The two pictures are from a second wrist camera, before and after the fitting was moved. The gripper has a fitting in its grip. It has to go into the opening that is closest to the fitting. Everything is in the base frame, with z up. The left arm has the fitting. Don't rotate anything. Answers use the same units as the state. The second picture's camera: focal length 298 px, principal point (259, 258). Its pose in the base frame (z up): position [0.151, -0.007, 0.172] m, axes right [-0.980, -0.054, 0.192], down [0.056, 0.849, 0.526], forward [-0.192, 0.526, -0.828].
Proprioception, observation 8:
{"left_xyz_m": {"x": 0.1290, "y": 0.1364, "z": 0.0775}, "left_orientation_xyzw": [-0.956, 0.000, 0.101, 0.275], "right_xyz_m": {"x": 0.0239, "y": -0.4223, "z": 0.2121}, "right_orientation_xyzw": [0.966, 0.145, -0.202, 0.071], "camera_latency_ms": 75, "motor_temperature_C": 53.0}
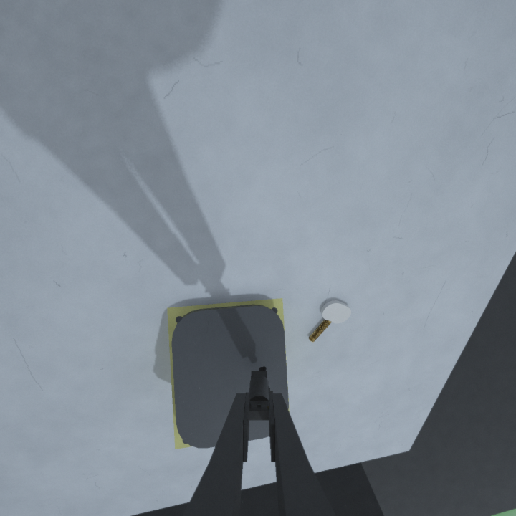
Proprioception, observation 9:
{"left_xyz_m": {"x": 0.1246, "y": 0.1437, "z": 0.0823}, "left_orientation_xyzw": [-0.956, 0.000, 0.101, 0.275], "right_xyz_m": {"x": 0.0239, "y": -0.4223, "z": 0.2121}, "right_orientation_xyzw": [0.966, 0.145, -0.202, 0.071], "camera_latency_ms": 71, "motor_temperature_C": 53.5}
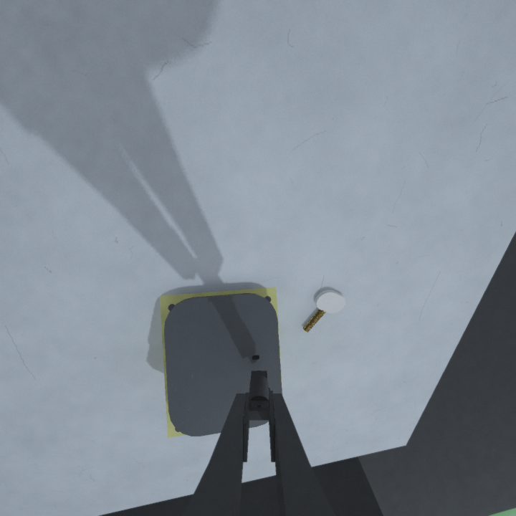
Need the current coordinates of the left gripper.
{"x": 0.1246, "y": 0.1437, "z": 0.0823}

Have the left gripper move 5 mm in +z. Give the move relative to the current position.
{"x": 0.0000, "y": 0.0000, "z": 0.0050}

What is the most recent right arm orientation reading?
[0.966, 0.145, -0.202, 0.071]
